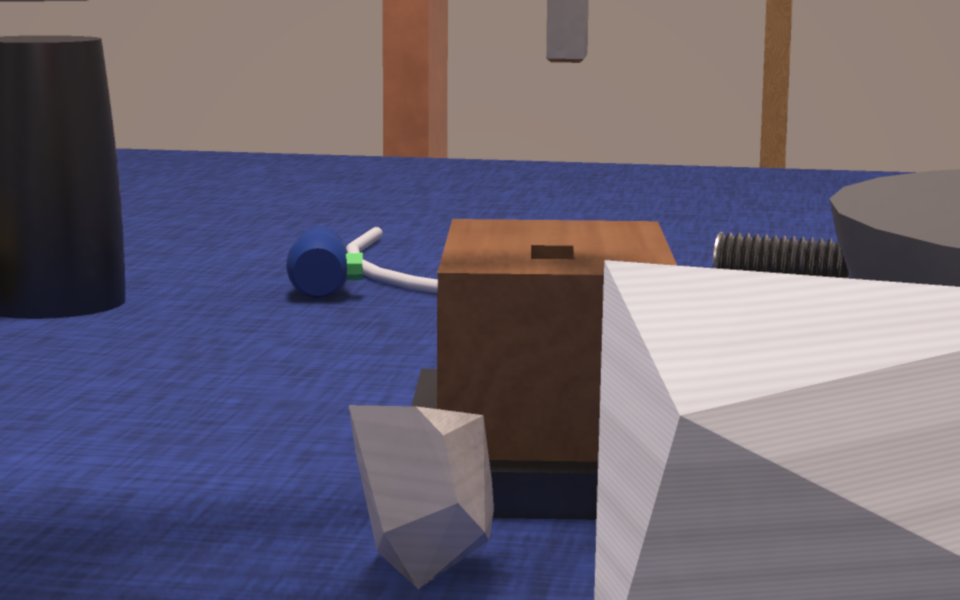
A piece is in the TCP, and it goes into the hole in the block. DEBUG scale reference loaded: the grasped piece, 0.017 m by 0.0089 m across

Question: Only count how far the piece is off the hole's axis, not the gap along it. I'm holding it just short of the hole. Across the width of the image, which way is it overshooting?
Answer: To the right.
